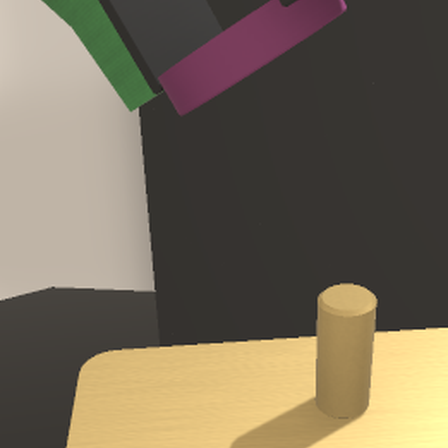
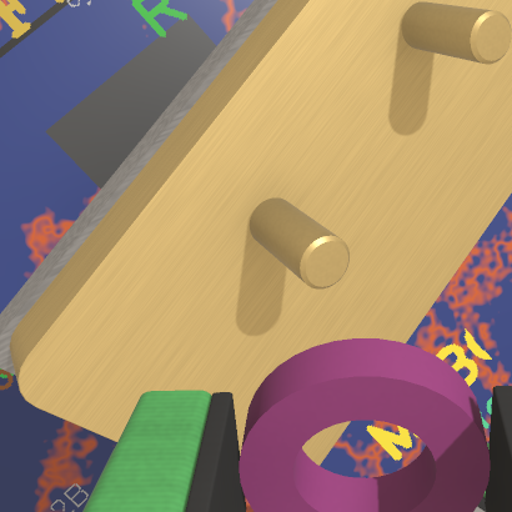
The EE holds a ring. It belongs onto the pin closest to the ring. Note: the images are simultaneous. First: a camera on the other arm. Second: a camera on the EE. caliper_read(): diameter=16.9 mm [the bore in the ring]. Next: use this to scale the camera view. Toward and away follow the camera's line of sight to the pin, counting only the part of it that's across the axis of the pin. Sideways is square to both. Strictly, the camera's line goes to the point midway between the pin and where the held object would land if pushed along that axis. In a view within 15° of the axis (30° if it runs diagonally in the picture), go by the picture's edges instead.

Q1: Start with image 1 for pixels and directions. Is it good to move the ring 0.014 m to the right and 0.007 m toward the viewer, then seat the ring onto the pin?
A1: No. Swing the ring's rear end 29.0° to the right and 12.9° toward the viewer, pivoting on its leading end. Then make that move, and push it straight on.
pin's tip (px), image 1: (347, 296)
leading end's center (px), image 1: (261, 64)
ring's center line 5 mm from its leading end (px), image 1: (245, 34)
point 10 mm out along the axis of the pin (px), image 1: (349, 245)
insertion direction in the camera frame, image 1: [0.07, 0.79, 0.61]
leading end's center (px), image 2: (363, 430)
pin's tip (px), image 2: (327, 264)
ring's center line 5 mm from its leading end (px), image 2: (364, 462)
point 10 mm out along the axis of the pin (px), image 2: (356, 286)
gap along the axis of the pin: 0.038 m
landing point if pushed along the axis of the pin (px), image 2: (247, 304)
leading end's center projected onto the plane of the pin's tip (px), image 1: (266, 276)
